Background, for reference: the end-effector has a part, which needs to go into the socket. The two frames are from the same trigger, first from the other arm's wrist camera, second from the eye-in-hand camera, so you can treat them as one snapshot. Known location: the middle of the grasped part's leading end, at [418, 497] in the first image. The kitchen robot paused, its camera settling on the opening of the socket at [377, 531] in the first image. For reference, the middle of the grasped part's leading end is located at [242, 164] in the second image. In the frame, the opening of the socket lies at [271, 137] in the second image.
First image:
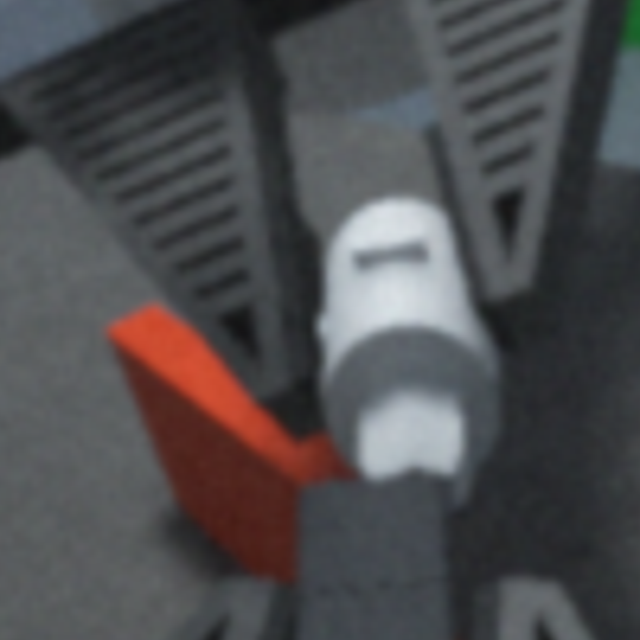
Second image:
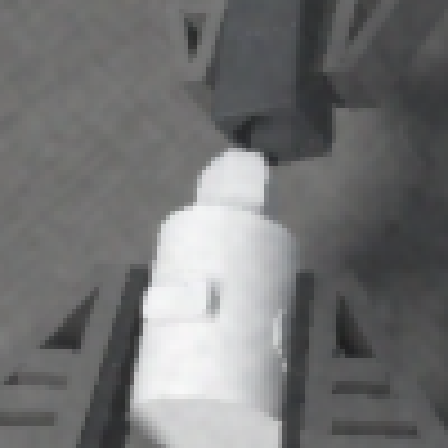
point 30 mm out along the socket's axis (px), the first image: [370, 338]
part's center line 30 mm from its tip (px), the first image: [407, 314]
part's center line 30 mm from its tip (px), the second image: [216, 377]
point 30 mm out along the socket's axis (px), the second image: [251, 343]
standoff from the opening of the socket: 3.8 mm
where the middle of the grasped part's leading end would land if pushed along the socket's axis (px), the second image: [245, 142]
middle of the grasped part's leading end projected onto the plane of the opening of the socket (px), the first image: [420, 524]

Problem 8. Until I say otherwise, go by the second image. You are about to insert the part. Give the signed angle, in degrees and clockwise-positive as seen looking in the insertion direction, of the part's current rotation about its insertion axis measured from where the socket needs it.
+6.2°

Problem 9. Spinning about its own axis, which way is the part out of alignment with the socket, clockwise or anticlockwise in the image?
It's out clockwise.

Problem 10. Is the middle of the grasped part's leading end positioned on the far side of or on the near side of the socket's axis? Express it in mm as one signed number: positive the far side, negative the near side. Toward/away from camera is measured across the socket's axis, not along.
1.8

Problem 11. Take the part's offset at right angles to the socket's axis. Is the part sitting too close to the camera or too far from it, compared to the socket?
Too far

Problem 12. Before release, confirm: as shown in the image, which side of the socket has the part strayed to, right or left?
Left

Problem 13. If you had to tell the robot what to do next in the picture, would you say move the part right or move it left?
I'd say move it right.

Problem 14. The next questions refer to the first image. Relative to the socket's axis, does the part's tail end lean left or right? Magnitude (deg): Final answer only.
right, 0.3°
